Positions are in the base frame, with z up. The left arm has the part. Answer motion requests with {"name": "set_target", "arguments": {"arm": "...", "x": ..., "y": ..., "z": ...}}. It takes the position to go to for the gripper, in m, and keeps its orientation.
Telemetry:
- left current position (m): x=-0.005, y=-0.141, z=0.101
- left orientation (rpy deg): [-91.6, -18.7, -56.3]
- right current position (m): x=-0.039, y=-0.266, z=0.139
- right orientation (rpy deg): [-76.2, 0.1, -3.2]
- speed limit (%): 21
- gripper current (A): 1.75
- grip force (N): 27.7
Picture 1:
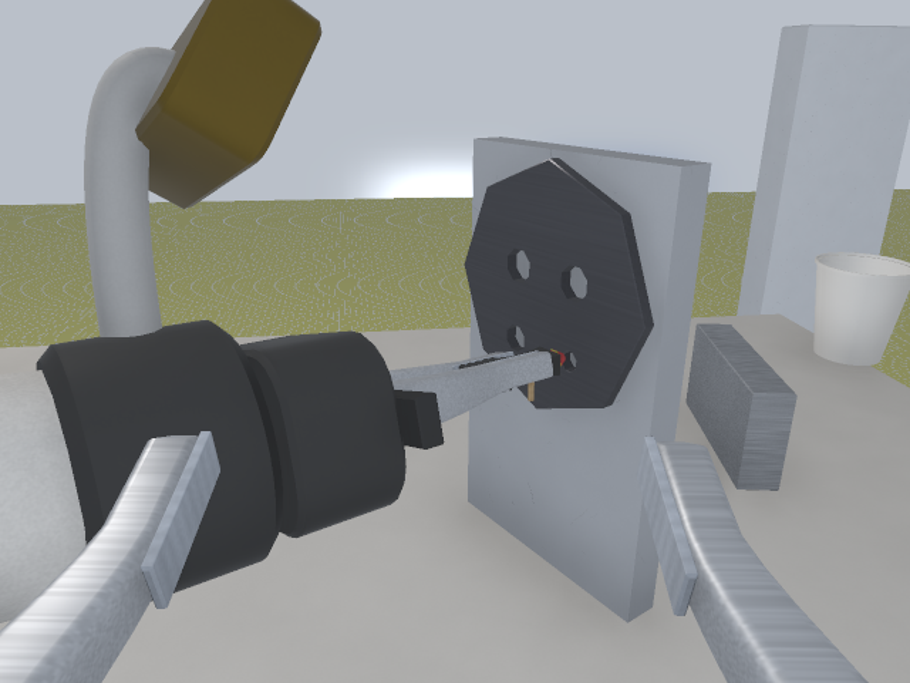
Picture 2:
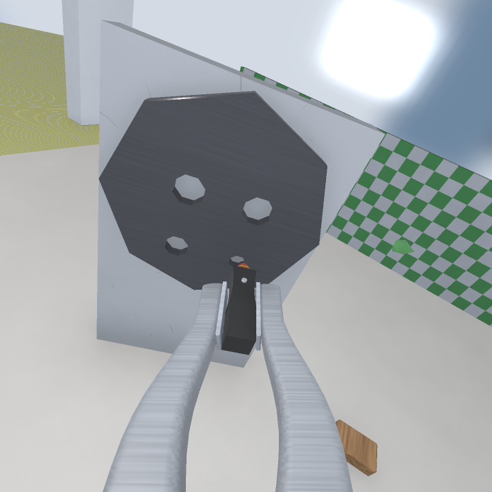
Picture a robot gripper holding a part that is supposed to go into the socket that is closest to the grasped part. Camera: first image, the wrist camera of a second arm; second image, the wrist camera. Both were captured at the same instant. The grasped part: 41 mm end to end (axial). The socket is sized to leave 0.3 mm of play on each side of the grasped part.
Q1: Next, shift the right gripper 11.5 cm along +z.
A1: {"name": "set_target", "arguments": {"arm": "right", "x": -0.039, "y": -0.266, "z": 0.254}}
